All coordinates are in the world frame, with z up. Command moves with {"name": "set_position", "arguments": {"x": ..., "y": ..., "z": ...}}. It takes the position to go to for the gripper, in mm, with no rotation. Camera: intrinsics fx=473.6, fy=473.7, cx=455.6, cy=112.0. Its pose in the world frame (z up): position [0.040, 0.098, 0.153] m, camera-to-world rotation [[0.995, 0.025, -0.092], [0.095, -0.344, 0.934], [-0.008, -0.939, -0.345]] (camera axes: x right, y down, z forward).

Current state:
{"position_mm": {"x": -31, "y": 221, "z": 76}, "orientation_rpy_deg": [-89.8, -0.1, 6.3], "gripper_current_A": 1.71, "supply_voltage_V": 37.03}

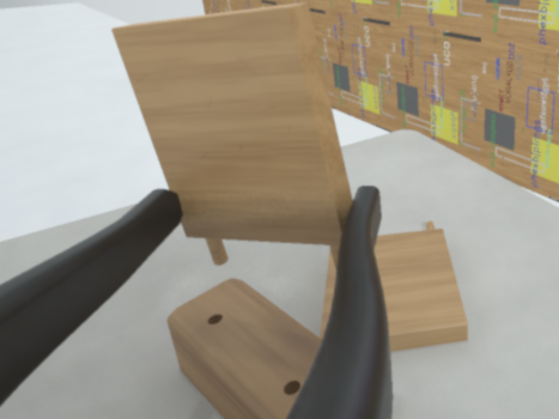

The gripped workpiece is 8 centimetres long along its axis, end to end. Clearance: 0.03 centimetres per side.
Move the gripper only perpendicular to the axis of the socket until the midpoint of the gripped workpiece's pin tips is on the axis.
{"name": "set_position", "arguments": {"x": -43, "y": 216, "z": 76}}
